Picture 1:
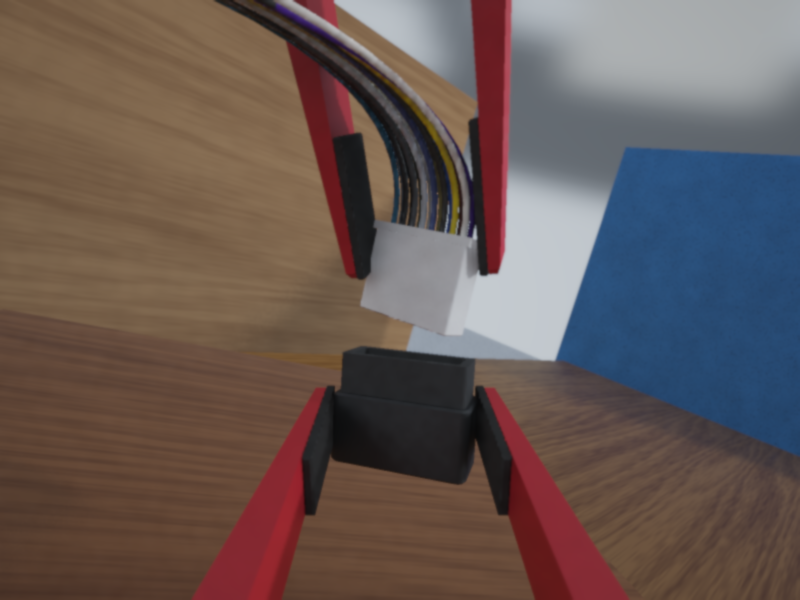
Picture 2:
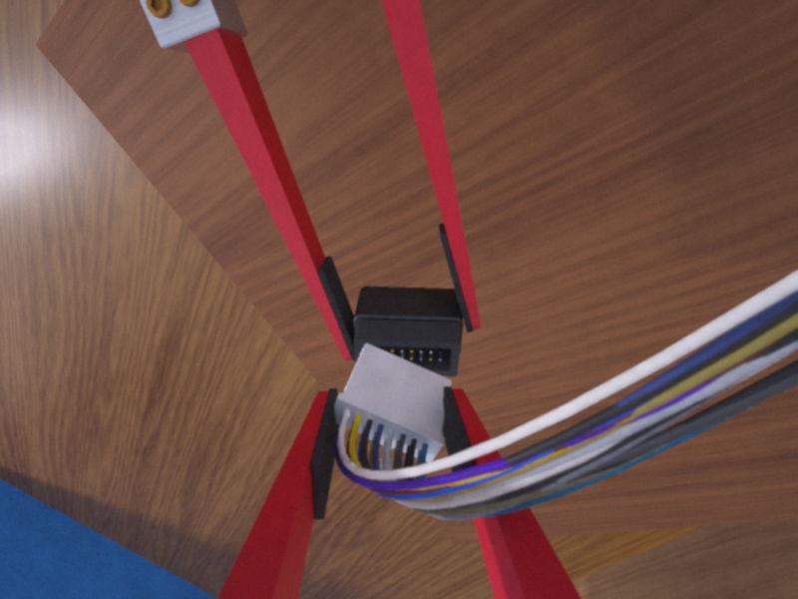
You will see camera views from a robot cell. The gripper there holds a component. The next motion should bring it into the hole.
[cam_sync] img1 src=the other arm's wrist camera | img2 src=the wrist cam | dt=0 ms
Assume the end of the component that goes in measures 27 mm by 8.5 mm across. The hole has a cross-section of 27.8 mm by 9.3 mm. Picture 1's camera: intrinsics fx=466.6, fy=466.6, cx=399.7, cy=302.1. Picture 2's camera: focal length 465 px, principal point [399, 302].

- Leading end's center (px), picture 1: [408, 320]
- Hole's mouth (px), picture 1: [409, 355]
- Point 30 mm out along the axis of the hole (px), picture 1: [417, 238]
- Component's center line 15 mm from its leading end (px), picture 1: [422, 261]
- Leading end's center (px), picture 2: [404, 370]
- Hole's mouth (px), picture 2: [406, 358]
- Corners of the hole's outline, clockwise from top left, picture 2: [361, 345], [452, 348], [450, 370], [362, 367]
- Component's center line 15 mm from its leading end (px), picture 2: [392, 409]
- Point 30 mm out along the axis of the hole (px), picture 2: [401, 437]
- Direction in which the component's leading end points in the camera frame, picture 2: [0.22, -0.56, 0.80]
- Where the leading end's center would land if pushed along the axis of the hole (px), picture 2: [405, 349]
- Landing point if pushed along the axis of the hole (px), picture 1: [406, 357]
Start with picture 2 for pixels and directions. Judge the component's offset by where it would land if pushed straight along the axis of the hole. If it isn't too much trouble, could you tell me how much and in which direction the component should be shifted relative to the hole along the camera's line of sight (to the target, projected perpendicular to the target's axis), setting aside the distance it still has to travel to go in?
4 mm away from the camera
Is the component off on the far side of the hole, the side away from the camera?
No
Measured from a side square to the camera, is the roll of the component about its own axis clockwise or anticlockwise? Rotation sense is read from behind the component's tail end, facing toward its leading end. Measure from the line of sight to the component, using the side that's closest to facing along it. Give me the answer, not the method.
Clockwise
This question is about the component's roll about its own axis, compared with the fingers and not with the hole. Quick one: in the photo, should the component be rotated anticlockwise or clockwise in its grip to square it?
It should be rotated anticlockwise in its grip.
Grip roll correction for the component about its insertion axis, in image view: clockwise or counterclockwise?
counterclockwise
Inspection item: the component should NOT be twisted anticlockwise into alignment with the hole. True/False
False
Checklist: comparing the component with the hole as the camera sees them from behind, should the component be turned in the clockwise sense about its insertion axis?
No
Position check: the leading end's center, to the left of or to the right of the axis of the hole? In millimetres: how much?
0 mm
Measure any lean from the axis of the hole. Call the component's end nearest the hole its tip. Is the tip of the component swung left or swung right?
It's swung right.
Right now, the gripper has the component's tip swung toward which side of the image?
Right
